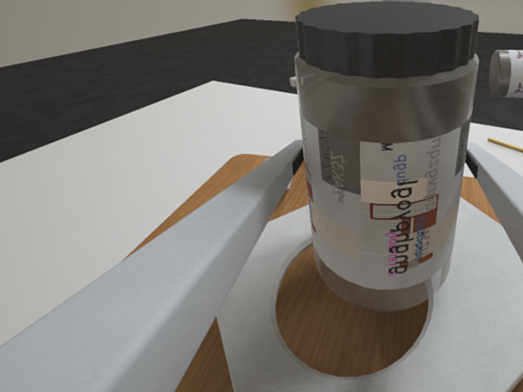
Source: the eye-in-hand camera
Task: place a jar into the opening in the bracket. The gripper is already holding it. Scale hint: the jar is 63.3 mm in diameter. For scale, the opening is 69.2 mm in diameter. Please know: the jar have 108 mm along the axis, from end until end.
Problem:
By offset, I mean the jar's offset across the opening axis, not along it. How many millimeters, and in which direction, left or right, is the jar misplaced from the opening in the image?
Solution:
14.2 mm, right

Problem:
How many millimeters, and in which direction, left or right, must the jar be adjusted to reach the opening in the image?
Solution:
14.2 mm, left

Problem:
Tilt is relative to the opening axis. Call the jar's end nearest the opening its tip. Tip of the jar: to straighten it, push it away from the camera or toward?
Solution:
Toward

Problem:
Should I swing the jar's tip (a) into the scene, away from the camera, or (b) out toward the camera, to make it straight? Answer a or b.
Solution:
b

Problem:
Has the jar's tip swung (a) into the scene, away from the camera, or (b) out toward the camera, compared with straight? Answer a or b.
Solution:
a

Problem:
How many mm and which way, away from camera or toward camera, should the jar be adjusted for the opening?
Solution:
9.6 mm toward the camera.
